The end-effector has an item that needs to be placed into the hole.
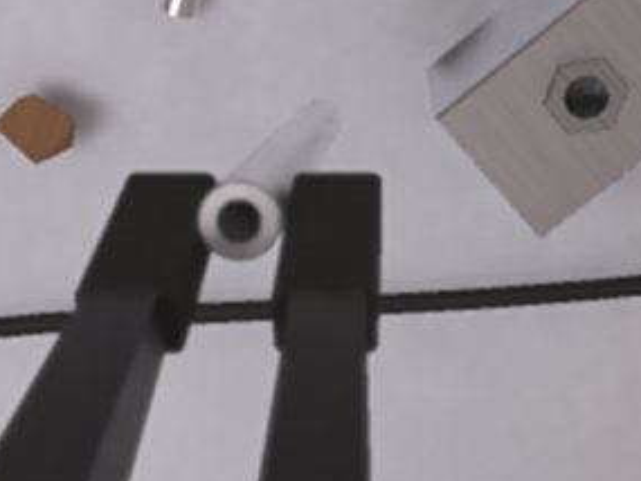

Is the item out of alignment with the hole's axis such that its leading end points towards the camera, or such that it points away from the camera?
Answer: away
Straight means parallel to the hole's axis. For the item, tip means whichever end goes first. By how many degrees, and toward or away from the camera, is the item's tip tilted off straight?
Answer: 12.4 degrees, away from the camera.
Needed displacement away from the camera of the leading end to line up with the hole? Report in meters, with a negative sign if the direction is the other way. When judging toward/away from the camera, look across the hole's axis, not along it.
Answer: 0.013
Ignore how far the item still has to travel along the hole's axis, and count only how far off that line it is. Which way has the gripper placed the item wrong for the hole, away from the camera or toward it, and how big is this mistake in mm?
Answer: Toward the camera, 13 mm.
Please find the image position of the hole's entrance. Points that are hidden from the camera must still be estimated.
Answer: (586, 97)
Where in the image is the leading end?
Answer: (320, 119)
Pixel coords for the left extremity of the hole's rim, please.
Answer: (564, 102)
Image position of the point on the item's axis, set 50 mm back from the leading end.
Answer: (297, 148)
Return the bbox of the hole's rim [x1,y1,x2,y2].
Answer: [563, 75, 609, 119]
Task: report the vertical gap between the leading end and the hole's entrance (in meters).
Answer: 0.015 m
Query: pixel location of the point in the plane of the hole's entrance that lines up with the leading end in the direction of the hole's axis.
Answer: (323, 97)
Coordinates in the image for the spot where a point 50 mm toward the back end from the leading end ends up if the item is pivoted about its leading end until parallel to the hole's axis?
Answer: (310, 215)
